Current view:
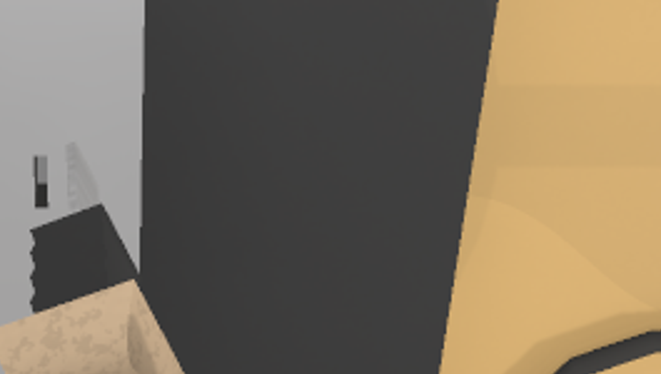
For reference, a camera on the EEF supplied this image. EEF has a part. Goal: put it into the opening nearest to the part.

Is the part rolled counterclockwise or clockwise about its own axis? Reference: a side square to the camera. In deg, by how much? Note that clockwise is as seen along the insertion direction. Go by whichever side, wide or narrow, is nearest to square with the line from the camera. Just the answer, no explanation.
counterclockwise, 21°

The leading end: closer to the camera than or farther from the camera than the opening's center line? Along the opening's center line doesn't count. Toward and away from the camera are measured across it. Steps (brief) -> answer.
Leading end at (82, 163), opening at (41, 182)
Gap along the axis ≈ 9.4 mm
Pushed straight in, it lands at (83, 126)
Its miss has a component of 58.8 px closer to the camera
Scale that way ≈ 9.62 px/mm
Offset = 58.8 / 9.62 = 6.1 mm
Final answer: closer

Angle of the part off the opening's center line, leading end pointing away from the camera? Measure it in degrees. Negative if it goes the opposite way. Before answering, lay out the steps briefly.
Leading end at (82, 163)
20 mm back along its center line: (89, 307)
If it were straight, that would be at (79, 265)
The difference has a component of 44.5 px farther from the camera
At about 11.47 px/mm, that's 44.5 / 11.47 = 3.9 mm
Its rear end leans asin(3.9 / 20) = 11° that way, so its leading end points closer to the camera
Final answer: -11

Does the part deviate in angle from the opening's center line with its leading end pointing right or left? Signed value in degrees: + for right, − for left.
-3

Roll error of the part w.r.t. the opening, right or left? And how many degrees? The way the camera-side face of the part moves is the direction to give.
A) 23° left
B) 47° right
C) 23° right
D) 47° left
A

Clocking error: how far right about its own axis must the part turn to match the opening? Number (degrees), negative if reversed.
23

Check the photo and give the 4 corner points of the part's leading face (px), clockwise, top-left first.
(66, 143), (75, 140), (98, 183), (89, 187)

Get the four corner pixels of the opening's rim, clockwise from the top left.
(33, 155), (47, 155), (48, 208), (35, 208)

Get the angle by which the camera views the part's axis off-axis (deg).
34°

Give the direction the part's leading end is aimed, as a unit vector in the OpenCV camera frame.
[-0.04, -0.66, 0.75]

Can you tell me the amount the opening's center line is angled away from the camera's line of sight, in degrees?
23°

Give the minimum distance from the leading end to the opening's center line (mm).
7.2 mm
